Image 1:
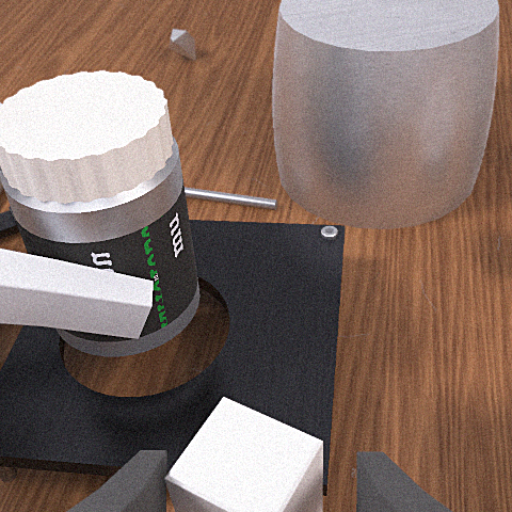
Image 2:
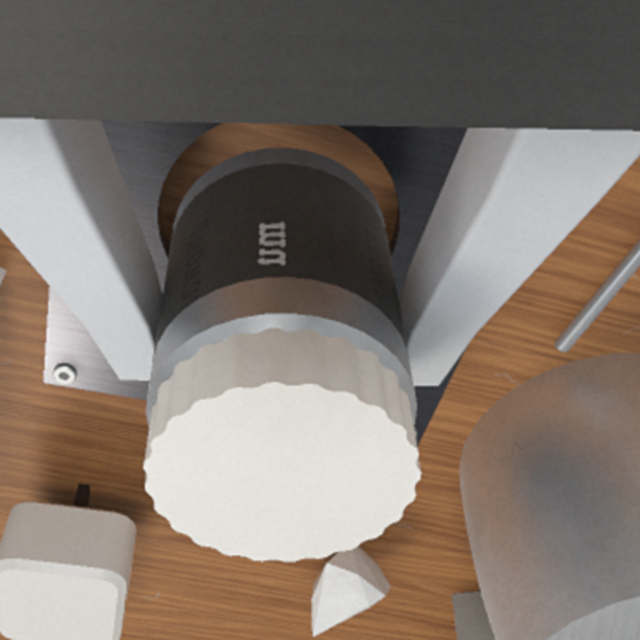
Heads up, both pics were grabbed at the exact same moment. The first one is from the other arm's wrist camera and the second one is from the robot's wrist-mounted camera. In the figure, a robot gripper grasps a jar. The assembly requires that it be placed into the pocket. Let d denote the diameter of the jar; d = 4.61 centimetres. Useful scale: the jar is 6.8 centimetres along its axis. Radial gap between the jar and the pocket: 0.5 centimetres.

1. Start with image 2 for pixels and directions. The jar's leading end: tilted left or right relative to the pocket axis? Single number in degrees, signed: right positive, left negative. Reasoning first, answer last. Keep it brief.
Leading end at [279, 238]
50 mm back along its center line: [281, 400]
If it were straight, that would be at [275, 396]
The difference has a component of 5.8 px right
At about 5.73 px/mm, that's 5.8 / 5.73 = 1.0 mm
Its tail end leans asin(1.0 / 50) = 1° that way, so its leading end points left
=> -1

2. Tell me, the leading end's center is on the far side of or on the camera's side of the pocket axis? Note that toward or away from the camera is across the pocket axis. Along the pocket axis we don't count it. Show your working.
Image 2: leading end at [279, 238], pocket at [278, 226]
Image 1: leading end at [128, 305], pocket at [144, 326]
Let g be the gap along the axis, d the offset away from image 2's camera, and s the offset to the right in image 2
s ≈ 0.3 mm
In image 2 it looks 2.6 mm out along the axis: 0.53 g + 0.85 d = 2.6
In image 1 it looks 8.0 mm out along the axis: 0.69 g - 0.17 d + 0.7 s = 8.0
Solving: g = 10.4 mm, d = -3.5 mm
=> Camera's side

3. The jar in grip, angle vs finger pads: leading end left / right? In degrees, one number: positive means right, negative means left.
-1

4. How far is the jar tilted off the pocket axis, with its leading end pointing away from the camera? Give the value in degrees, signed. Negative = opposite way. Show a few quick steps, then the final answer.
If it were straight, the jar would be seen about 33° from end-on
It's seen about 34° from end-on
Its tail end leans 34 - 33 = 1° away from the camera, so its leading end points towards the camera
=> -1

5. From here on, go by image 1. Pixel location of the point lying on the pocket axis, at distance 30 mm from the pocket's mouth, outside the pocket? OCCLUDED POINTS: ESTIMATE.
[126, 259]

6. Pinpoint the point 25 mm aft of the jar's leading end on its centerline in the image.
[112, 245]

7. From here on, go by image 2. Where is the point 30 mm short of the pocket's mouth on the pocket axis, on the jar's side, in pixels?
[276, 305]

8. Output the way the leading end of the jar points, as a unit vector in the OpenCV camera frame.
[-0.01, -0.67, 0.74]

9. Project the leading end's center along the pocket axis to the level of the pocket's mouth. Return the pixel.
[280, 213]

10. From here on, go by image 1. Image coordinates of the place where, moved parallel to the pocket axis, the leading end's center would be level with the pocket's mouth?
[134, 327]
